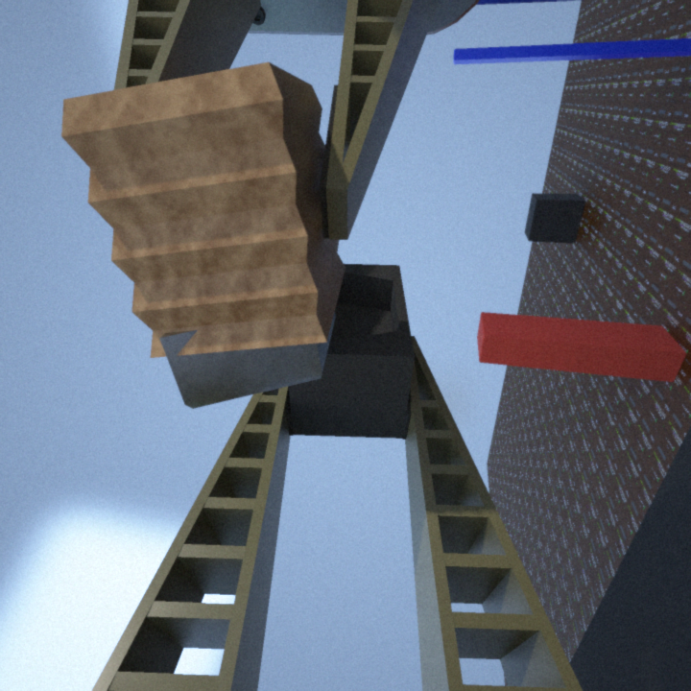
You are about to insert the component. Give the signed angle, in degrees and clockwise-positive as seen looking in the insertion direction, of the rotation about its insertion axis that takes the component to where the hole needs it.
-2°

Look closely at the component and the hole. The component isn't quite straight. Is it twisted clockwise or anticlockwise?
clockwise

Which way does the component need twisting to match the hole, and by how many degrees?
Counterclockwise, 2°

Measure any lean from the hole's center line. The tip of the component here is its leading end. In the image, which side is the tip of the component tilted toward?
Right

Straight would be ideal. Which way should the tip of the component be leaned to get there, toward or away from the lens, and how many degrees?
Away from the lens, 11°

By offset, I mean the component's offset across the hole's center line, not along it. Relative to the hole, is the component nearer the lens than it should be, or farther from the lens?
Nearer

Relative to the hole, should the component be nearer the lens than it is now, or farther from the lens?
Farther

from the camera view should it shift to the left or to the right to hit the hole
to the right
